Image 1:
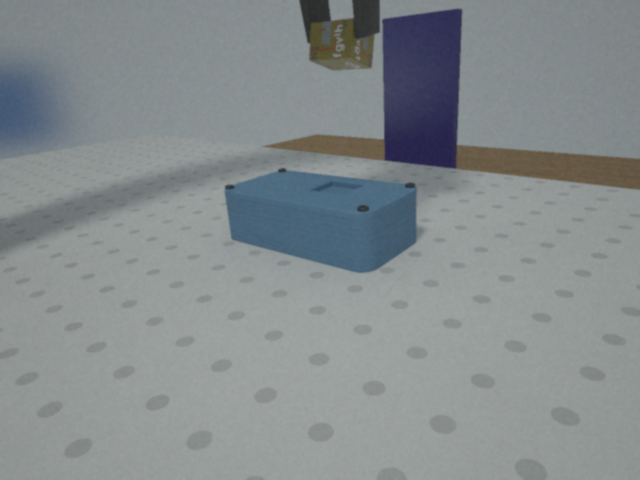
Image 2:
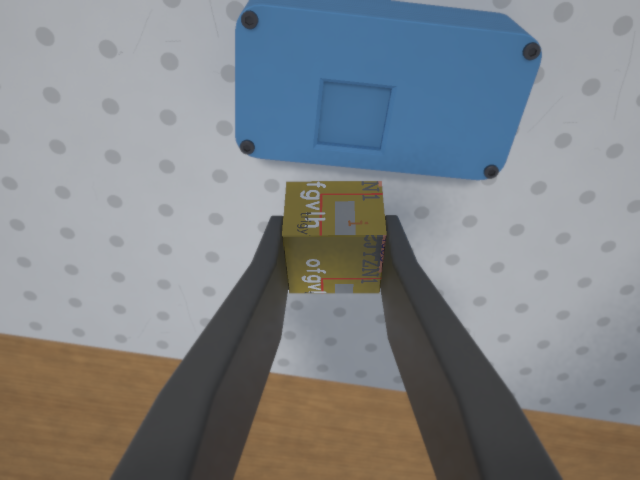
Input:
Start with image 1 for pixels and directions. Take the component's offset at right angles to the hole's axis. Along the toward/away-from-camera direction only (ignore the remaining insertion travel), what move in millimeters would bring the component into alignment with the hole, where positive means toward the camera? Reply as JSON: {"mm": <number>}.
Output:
{"mm": -4.9}

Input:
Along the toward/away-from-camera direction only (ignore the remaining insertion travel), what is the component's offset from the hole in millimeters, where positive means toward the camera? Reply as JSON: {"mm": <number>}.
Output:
{"mm": 4.9}

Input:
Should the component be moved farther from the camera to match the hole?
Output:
Yes

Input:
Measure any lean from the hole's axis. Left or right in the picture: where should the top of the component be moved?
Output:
Left

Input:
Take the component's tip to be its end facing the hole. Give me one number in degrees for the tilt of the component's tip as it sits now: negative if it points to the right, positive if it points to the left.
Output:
+7°

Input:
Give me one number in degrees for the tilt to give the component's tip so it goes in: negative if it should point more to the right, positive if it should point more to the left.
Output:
-7°

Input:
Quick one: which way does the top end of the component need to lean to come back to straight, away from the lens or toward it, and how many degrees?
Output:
Toward the lens, 13°

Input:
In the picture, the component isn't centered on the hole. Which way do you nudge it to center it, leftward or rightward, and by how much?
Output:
Leftward, 6.5 mm

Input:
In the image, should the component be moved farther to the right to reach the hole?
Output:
No

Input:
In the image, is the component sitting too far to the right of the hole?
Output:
Yes
